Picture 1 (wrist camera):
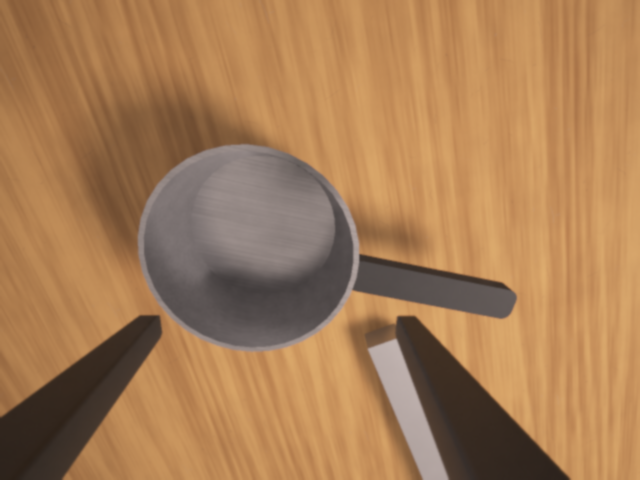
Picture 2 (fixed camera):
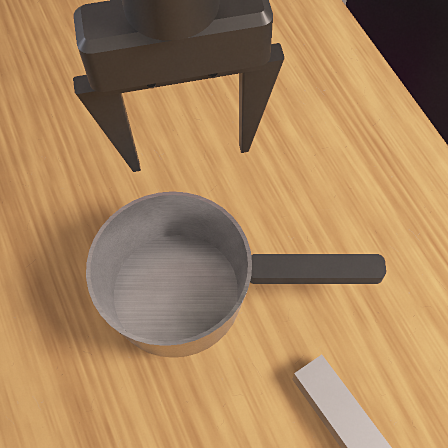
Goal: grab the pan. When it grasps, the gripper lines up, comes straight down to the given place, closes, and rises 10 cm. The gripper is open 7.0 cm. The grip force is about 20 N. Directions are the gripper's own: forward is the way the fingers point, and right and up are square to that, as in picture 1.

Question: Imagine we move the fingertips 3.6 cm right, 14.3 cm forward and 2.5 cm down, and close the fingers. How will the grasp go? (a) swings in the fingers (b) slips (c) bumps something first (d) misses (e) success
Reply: e

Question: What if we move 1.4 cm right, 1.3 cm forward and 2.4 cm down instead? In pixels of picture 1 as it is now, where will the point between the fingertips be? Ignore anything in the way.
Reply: (325, 363)

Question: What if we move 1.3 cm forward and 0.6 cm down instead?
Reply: (283, 321)
